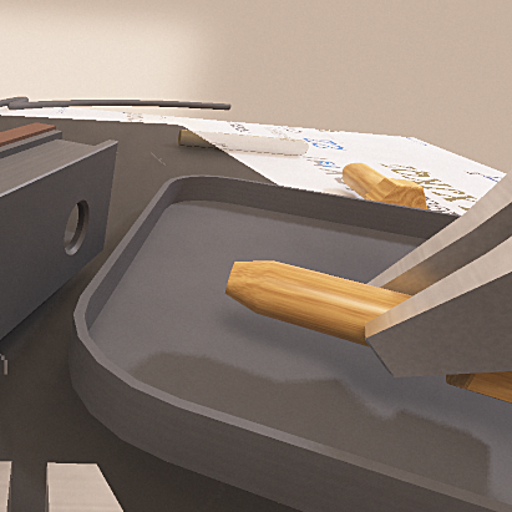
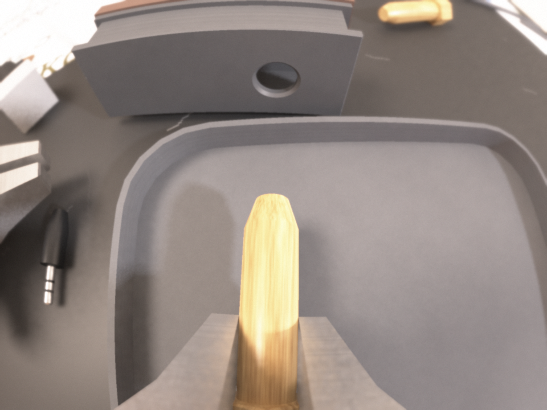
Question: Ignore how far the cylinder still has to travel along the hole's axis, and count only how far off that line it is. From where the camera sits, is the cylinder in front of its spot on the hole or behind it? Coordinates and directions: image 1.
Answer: behind
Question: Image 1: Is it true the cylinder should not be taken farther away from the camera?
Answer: Yes
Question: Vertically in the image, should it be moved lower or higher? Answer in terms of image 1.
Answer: Higher
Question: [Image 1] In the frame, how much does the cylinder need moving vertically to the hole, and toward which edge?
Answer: 2 mm, toward the top edge
